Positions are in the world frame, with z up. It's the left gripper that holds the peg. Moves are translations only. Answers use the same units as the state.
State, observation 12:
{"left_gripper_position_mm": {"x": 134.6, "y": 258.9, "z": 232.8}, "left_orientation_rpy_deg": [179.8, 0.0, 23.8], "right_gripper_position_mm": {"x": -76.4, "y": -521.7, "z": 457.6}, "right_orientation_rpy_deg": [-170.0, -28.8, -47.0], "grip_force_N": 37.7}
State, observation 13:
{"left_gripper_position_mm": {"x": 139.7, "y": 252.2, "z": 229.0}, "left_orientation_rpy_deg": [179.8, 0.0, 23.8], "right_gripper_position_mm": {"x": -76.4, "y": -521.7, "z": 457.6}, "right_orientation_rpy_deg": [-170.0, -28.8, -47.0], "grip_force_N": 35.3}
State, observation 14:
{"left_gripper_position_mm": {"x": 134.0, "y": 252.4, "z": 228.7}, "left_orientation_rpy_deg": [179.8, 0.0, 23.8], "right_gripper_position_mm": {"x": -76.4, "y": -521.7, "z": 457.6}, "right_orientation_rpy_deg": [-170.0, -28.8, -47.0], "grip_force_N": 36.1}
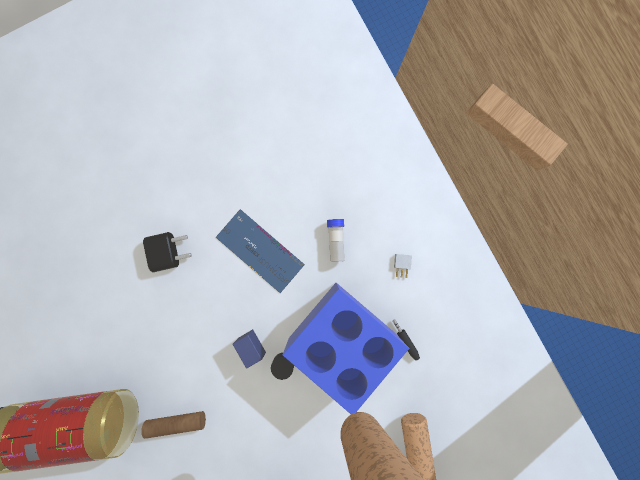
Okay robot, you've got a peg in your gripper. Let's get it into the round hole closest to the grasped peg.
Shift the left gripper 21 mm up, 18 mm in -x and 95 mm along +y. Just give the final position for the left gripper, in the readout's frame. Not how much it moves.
{"x": 116.0, "y": 347.4, "z": 249.7}
